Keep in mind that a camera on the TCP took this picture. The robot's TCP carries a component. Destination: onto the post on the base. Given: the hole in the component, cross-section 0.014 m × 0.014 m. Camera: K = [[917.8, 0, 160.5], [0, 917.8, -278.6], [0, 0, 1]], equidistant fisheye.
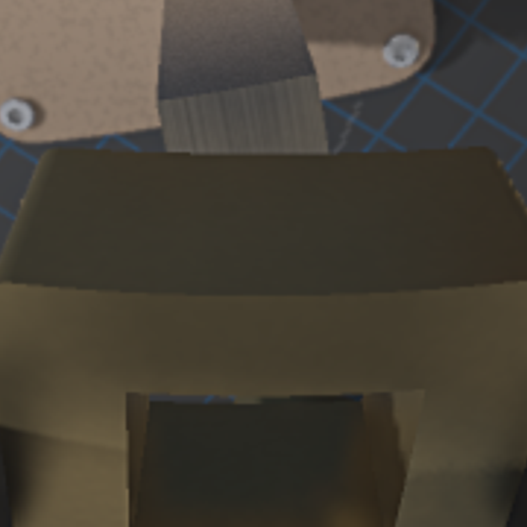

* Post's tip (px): x=248, y=157
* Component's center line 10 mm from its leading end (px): x=266, y=436
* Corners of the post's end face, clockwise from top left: x=155, y=101, x=317, y=73, x=336, y=207, x=184, y=233
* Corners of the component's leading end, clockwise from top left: x=38, y=143, x=500, y=142, x=441, y=453, x=58, y=453
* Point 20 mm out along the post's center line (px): x=267, y=302
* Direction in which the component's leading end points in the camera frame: [0.07, -0.03, 1.00]
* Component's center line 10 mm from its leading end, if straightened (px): x=273, y=435
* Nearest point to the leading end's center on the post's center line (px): x=268, y=304
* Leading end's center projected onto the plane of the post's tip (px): x=244, y=177
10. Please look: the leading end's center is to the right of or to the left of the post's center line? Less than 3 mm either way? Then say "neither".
neither
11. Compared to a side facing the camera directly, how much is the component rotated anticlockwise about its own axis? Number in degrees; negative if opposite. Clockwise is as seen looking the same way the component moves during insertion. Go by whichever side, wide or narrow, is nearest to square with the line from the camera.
-5
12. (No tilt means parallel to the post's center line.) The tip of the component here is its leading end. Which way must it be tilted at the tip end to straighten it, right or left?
left
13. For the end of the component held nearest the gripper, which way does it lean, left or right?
left
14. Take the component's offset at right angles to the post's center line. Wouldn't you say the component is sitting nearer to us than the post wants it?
No
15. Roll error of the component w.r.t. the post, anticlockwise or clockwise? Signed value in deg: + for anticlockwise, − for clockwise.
-11
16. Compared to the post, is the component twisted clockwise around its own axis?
Yes
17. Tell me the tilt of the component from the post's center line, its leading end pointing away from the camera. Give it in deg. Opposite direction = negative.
0
